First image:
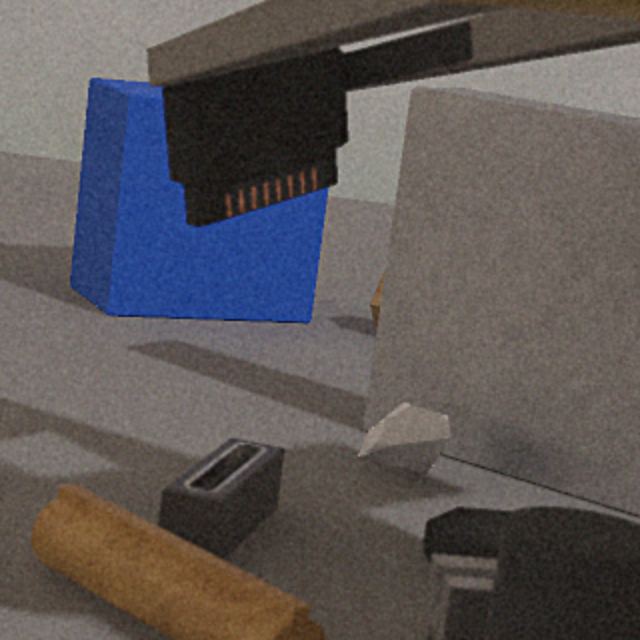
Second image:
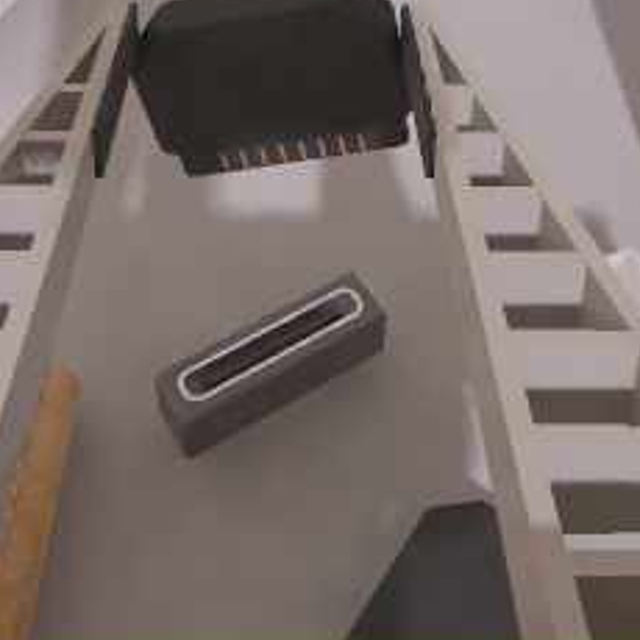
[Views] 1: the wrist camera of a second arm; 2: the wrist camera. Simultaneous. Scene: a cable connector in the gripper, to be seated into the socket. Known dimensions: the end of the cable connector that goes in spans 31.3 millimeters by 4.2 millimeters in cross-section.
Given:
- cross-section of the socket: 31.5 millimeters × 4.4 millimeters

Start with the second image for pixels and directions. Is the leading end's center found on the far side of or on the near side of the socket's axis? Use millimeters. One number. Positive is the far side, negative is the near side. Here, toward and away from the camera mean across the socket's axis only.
2.4
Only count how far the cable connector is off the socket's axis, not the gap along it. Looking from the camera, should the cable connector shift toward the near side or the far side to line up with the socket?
Near side
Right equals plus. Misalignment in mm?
3.6 mm
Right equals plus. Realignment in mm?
-3.6 mm
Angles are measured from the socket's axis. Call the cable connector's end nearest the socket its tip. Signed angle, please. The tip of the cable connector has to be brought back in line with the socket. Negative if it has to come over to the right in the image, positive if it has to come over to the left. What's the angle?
12.6°
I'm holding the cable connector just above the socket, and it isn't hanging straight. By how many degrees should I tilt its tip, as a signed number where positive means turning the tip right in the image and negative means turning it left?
-12.6°
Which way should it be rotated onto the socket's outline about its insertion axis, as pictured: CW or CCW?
CCW
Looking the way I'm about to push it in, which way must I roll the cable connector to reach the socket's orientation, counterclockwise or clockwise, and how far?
Counterclockwise, 31.4°.
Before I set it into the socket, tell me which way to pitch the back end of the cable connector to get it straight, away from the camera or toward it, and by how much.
Toward the camera by 2.2°
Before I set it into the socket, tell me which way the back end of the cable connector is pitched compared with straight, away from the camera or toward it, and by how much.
Away from the camera by 2.2°
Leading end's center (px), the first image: [264, 203]
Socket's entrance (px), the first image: [226, 466]
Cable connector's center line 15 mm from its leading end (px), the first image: [258, 111]
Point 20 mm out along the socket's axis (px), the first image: [241, 349]
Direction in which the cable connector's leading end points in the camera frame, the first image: [0.08, 0.92, 0.39]
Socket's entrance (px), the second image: [272, 342]
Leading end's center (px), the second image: [296, 152]
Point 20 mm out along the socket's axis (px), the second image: [271, 268]
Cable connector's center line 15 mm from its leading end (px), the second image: [271, 74]
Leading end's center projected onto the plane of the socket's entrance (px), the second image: [295, 329]
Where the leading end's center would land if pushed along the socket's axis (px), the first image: [232, 460]
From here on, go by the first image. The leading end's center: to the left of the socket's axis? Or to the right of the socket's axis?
Right
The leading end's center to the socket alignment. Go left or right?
Left
